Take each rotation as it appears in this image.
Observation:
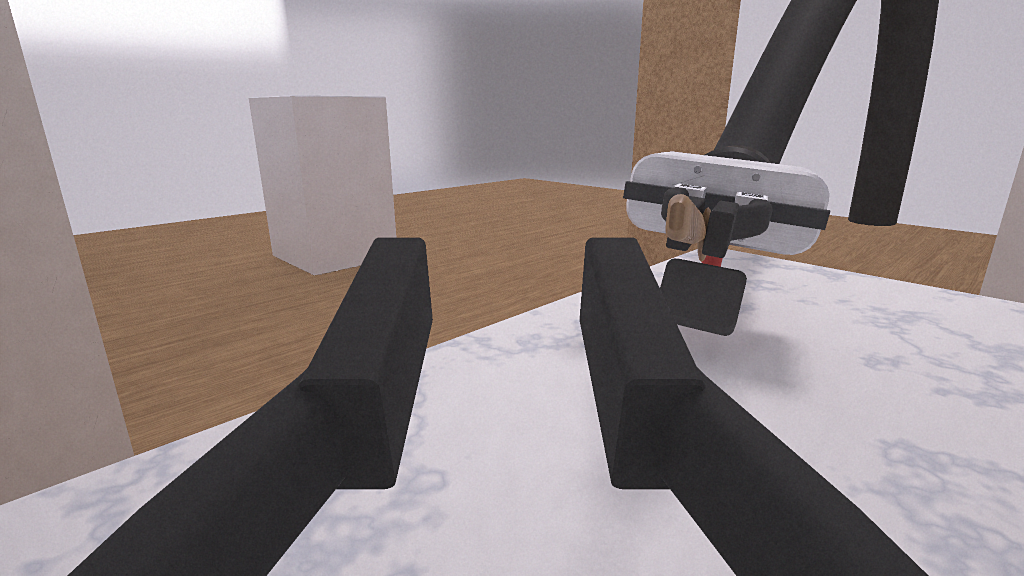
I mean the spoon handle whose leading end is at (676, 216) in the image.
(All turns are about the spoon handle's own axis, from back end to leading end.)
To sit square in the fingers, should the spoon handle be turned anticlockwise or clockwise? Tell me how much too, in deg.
6 degrees clockwise

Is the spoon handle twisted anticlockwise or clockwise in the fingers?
Anticlockwise
